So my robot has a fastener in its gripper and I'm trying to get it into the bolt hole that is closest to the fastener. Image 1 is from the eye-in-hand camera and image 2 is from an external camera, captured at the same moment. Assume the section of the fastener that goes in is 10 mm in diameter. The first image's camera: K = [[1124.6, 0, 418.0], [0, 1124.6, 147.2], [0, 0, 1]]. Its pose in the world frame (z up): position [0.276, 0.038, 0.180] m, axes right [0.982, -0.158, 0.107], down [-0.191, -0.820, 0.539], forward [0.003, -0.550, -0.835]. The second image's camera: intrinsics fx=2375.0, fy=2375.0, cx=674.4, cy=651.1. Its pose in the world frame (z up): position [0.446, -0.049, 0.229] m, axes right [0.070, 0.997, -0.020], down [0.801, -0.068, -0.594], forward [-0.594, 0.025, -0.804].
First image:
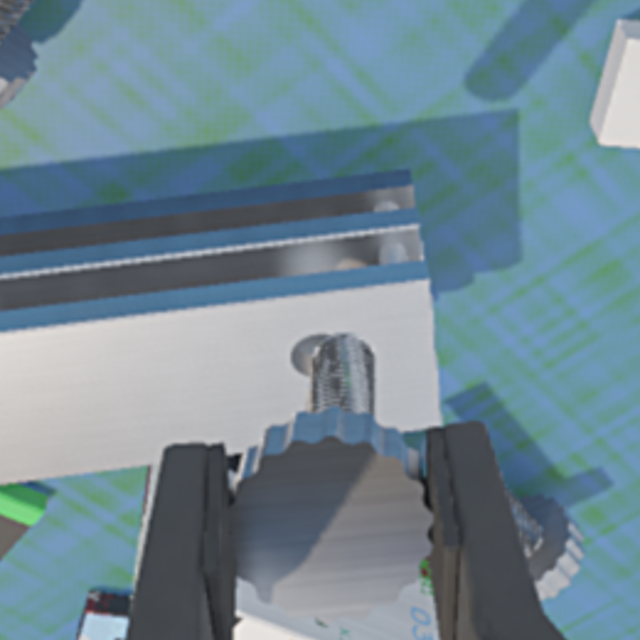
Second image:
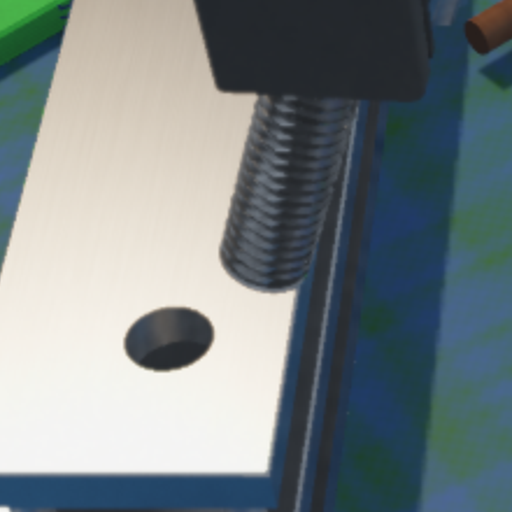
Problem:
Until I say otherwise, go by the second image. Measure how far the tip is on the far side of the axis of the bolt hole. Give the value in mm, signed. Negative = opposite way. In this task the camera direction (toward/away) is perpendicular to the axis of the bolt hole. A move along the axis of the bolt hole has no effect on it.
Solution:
-8.9

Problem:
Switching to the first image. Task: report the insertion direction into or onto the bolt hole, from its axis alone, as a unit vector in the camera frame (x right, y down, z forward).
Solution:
[-0.11, -0.54, 0.84]

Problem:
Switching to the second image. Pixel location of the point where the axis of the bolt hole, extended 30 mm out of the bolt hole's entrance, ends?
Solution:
(113, 136)

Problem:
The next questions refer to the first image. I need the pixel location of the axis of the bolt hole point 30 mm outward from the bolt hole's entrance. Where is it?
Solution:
(326, 493)

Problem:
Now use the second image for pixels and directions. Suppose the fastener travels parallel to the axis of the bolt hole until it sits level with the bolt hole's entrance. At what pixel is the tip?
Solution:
(286, 370)

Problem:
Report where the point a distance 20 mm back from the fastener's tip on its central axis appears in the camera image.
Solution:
(302, 121)

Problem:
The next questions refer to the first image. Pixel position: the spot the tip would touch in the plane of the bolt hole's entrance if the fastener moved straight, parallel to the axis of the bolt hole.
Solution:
(339, 291)

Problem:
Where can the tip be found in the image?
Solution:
(344, 360)

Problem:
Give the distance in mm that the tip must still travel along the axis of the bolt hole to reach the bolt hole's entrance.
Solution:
16.6 mm

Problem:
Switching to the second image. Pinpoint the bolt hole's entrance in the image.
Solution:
(169, 338)

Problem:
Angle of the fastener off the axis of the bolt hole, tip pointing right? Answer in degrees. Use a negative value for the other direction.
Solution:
-20

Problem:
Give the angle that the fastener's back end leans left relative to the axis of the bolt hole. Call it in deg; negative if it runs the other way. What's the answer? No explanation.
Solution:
-20

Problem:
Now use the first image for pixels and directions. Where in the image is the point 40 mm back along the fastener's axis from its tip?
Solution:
(332, 496)

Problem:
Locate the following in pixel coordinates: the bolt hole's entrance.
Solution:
(320, 356)

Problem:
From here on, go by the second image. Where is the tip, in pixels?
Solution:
(263, 263)

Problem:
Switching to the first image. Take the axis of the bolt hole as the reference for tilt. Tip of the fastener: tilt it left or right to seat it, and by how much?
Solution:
Left by 4°

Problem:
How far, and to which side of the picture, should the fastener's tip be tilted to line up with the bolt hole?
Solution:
4° to the left
